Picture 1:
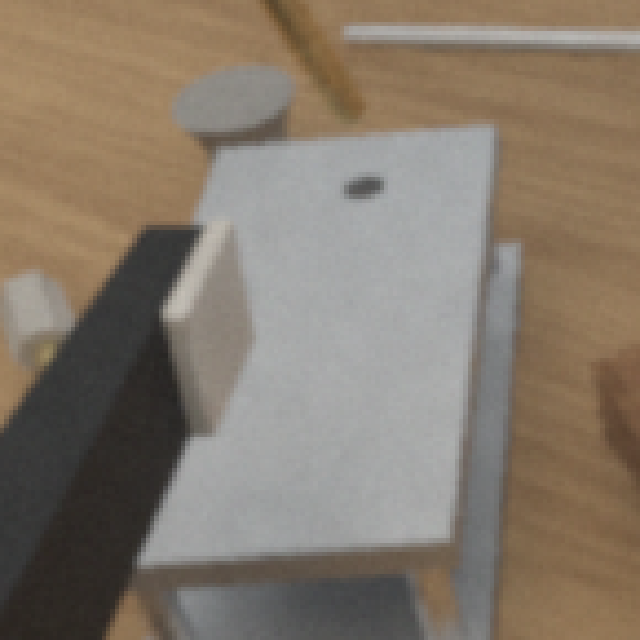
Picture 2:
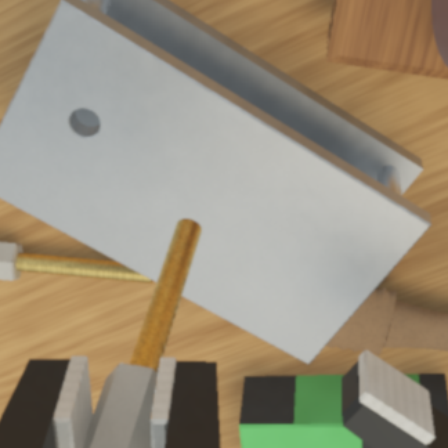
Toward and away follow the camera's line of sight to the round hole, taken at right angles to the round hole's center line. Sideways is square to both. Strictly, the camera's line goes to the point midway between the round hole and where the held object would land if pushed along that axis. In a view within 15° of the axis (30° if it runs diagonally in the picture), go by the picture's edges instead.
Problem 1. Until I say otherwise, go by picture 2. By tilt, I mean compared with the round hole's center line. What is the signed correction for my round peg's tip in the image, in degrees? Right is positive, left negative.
-2°

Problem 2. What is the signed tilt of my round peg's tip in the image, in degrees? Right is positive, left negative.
2°

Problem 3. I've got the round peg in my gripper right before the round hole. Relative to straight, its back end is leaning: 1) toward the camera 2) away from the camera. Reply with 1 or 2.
2

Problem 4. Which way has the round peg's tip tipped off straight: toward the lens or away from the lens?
Toward the lens, by 16°.

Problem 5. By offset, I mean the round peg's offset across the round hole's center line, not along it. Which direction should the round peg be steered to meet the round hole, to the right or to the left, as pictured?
It should be steered to the left.
